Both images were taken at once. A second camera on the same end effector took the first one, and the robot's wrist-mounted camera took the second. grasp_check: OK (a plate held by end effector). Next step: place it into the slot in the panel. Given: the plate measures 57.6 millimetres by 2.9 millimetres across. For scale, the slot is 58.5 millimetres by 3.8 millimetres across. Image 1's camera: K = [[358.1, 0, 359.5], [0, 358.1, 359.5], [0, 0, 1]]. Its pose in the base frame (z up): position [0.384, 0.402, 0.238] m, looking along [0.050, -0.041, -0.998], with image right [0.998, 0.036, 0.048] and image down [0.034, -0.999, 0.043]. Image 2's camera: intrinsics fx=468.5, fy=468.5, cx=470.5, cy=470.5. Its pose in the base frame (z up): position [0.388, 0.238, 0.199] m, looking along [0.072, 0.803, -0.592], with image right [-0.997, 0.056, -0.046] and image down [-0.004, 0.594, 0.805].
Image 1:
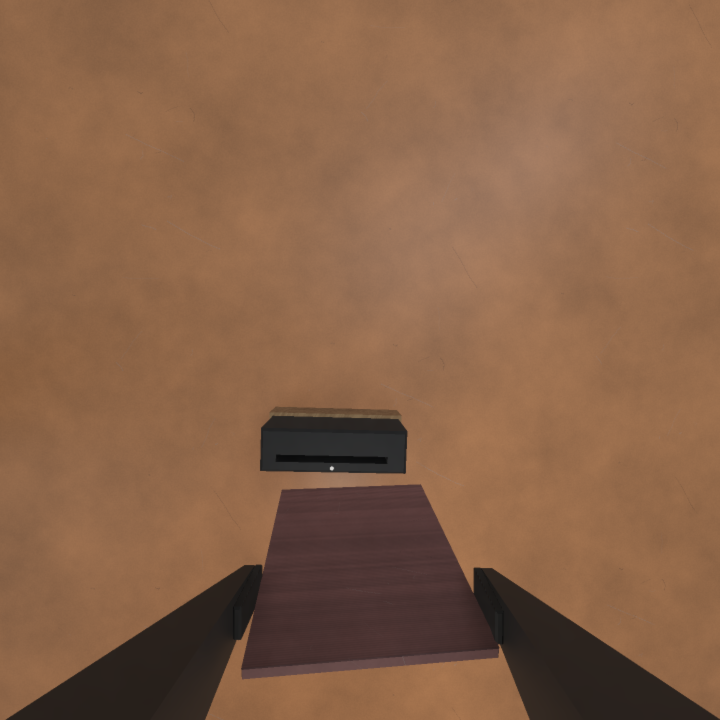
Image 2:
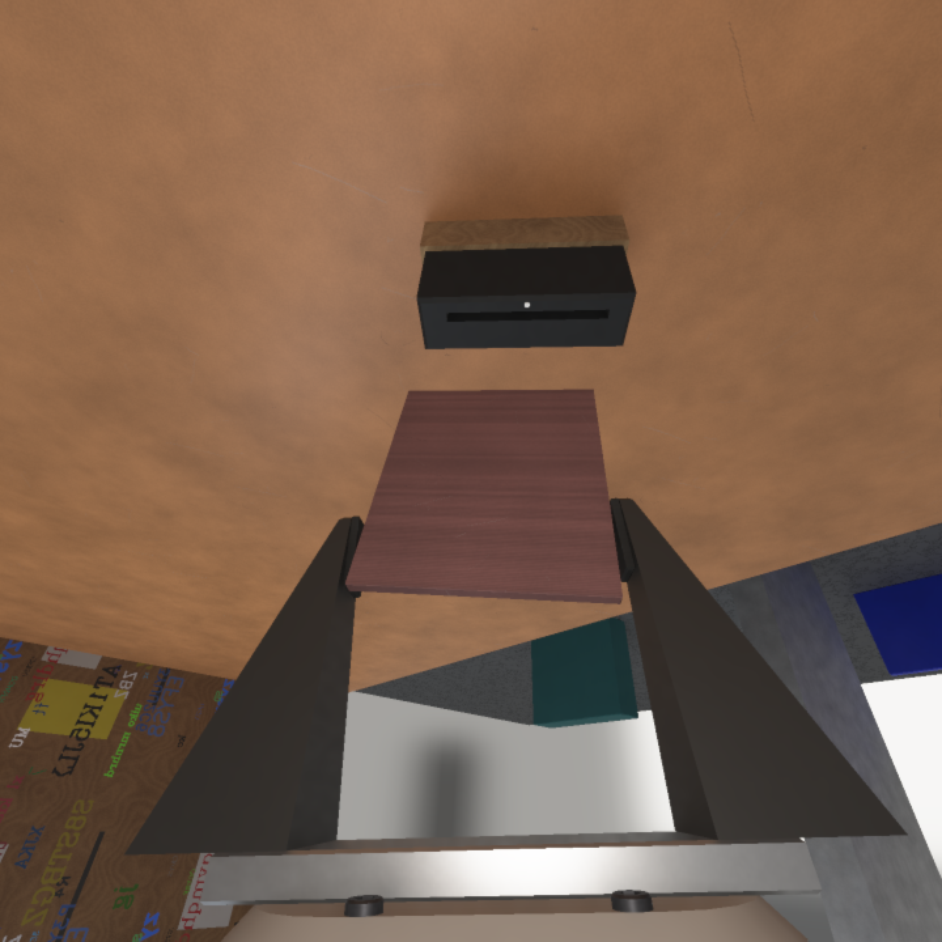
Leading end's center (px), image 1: (352, 489)
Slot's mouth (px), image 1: (332, 459)
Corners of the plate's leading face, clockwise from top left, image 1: (281, 489), (420, 483), (420, 490), (282, 495)
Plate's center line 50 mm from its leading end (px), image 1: (364, 587)
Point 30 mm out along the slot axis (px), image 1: (330, 481)
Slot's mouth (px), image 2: (526, 315)
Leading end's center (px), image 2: (498, 393)
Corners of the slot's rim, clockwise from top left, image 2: (445, 313), (609, 309), (607, 318), (446, 321)
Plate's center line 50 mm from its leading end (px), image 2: (486, 517)
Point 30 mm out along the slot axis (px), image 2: (528, 372)
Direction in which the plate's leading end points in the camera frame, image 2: [0.10, -0.71, 0.70]
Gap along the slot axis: 39.5 mm
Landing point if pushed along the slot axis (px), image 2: (500, 316)
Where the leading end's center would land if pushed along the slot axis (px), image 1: (350, 459)
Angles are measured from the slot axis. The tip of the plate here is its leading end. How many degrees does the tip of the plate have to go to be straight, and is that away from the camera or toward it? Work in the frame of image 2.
9°, toward the camera
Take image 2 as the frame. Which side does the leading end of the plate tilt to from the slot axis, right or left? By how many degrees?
Right, 2°
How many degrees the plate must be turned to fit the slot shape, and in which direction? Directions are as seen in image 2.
2° clockwise
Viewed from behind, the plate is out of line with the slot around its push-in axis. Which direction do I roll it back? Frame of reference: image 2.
Clockwise
